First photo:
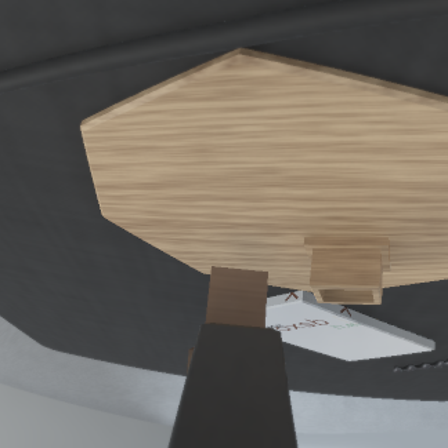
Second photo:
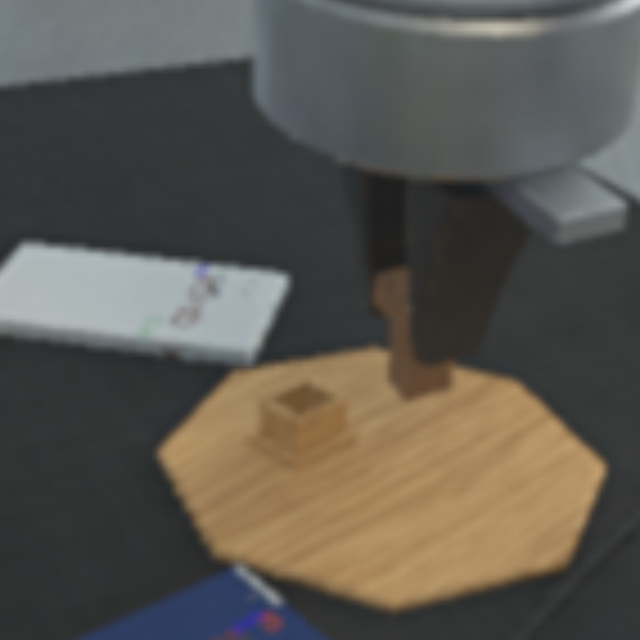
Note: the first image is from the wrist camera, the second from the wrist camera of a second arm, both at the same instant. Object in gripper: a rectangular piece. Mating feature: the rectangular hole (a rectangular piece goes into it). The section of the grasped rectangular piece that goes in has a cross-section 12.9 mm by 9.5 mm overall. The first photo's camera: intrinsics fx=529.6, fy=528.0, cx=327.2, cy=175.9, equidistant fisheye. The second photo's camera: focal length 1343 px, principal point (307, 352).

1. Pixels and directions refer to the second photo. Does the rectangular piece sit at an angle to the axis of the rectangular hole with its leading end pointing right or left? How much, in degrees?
0°
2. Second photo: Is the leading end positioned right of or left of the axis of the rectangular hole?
right
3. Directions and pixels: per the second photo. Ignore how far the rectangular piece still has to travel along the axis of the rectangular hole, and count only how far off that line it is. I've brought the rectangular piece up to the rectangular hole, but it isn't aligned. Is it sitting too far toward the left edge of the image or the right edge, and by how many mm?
The right edge, 28.1 mm
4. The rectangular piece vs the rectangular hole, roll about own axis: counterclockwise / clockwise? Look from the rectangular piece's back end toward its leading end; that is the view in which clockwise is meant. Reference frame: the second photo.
clockwise
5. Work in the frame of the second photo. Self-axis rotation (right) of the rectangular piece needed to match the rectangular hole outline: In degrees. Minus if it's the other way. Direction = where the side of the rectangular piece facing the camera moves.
18
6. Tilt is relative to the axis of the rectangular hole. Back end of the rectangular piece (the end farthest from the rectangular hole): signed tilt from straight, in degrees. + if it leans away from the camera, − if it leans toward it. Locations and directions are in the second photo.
-6°
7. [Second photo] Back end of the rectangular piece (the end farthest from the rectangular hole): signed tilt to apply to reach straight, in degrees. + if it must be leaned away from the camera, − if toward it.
6°
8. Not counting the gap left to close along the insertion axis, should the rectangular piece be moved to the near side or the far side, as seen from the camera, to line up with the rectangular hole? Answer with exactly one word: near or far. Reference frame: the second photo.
near
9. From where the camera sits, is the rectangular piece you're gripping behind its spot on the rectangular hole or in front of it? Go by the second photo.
Behind
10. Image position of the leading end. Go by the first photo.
(238, 277)
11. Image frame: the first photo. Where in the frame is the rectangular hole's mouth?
(346, 296)
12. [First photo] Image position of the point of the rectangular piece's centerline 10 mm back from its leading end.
(235, 317)
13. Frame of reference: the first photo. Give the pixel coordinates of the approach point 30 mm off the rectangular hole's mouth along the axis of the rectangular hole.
(339, 412)
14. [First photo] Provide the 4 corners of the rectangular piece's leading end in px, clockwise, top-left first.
(211, 266), (268, 271), (264, 288), (211, 282)
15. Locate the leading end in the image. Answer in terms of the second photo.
(419, 385)
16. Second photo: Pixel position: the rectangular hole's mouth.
(303, 398)
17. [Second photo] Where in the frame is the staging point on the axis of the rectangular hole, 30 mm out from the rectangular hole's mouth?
(308, 288)
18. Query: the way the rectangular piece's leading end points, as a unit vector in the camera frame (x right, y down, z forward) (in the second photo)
[-0.03, 0.82, 0.58]
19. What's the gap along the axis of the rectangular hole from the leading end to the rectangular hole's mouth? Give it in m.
0.0019 m
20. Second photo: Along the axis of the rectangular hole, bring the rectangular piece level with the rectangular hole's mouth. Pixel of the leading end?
(418, 391)
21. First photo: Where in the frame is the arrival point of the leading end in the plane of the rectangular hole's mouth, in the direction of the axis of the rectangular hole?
(240, 270)
